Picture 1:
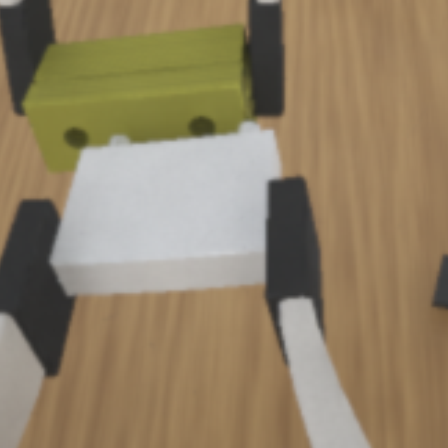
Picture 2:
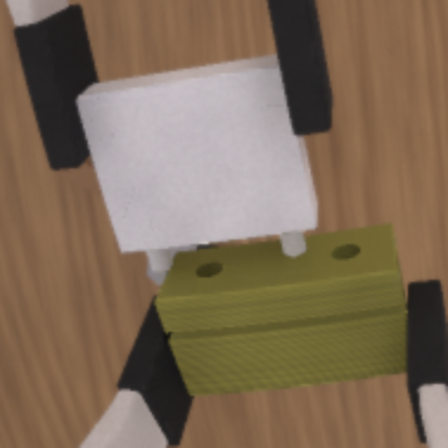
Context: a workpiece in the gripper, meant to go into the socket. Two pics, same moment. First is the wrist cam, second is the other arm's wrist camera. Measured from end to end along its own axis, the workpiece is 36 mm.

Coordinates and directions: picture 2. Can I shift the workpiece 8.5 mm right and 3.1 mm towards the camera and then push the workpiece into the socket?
Yes. It's already straight, so go ahead.

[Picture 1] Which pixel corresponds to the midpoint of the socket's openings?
(138, 133)

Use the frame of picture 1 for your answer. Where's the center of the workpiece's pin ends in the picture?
(184, 135)

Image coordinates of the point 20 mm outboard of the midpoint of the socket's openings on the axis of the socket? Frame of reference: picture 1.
(122, 204)

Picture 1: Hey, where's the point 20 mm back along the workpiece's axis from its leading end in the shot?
(173, 208)

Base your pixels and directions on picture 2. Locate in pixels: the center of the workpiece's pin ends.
(228, 261)

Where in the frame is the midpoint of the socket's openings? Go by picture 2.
(276, 261)

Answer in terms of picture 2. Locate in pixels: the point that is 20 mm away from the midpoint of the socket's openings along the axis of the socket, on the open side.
(251, 160)

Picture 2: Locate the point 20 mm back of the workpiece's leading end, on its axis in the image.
(201, 161)

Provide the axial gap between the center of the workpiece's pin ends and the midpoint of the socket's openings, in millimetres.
0.8

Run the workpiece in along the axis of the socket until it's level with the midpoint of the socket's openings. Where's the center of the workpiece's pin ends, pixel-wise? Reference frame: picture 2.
(229, 265)

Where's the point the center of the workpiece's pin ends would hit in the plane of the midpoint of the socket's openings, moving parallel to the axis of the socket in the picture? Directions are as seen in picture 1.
(184, 132)
